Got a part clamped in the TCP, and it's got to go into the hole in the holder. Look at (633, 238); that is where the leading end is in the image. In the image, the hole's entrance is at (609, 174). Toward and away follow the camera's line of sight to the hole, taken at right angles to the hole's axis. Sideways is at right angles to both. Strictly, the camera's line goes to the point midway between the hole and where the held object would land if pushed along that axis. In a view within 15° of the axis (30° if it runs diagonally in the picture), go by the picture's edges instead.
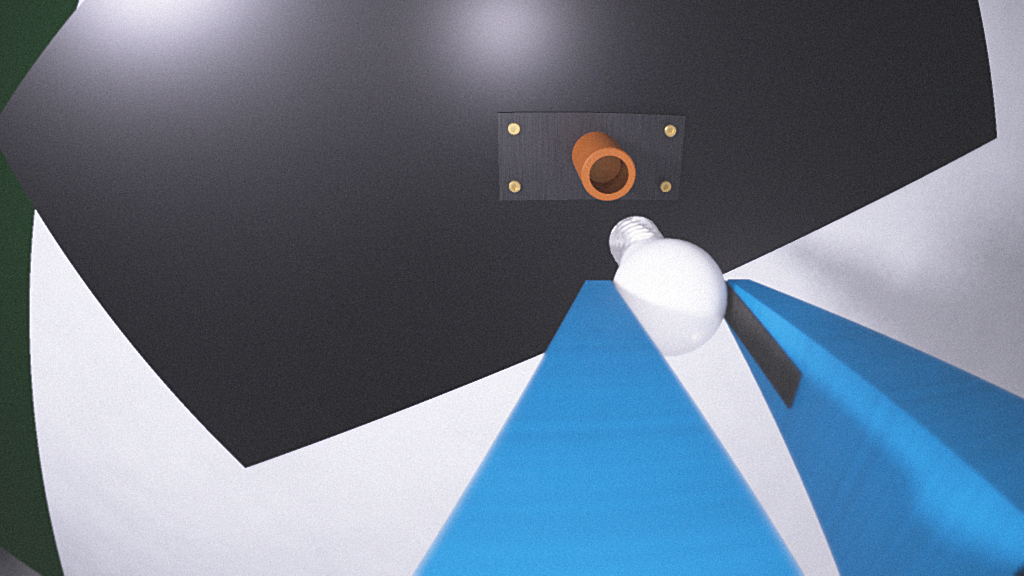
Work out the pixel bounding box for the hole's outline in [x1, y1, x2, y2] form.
[589, 155, 628, 193]

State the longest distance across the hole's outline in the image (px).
40 px

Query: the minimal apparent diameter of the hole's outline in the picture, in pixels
38 px

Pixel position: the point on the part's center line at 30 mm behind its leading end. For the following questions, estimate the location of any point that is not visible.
(676, 310)

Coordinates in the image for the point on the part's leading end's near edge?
(621, 219)

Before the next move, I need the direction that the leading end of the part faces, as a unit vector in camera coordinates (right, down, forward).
[-0.07, -0.51, 0.86]

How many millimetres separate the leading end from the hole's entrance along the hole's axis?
46.4 mm

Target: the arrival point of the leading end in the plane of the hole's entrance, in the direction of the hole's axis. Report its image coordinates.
(599, 178)

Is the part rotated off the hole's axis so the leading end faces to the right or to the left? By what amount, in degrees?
left, 1.5 degrees

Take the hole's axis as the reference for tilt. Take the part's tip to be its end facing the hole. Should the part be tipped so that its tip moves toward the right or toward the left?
Its tip should move toward the right.

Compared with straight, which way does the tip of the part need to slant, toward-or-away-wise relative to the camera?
Away from the camera

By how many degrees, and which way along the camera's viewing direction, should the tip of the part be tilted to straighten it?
3.1° away from the camera
